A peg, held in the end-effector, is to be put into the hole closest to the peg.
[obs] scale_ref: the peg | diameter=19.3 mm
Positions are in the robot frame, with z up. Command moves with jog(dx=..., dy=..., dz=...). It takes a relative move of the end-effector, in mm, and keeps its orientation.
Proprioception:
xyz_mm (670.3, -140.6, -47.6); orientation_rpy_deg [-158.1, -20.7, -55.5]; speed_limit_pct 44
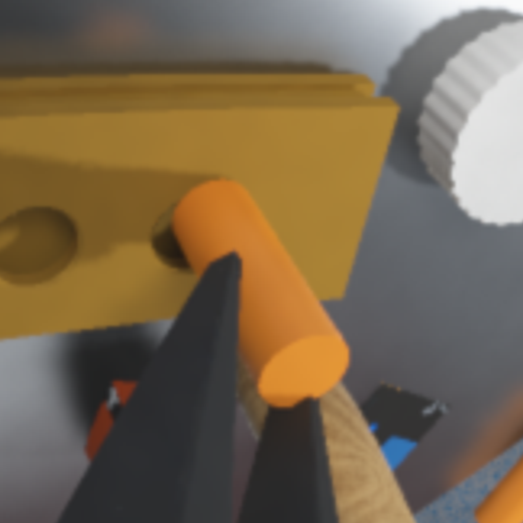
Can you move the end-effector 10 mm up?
jog(dx=0.0, dy=0.0, dz=10.0)
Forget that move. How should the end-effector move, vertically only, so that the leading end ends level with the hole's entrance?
jog(dx=0.0, dy=0.0, dz=-1.5)
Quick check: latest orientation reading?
[-158.1, -20.7, -55.5]
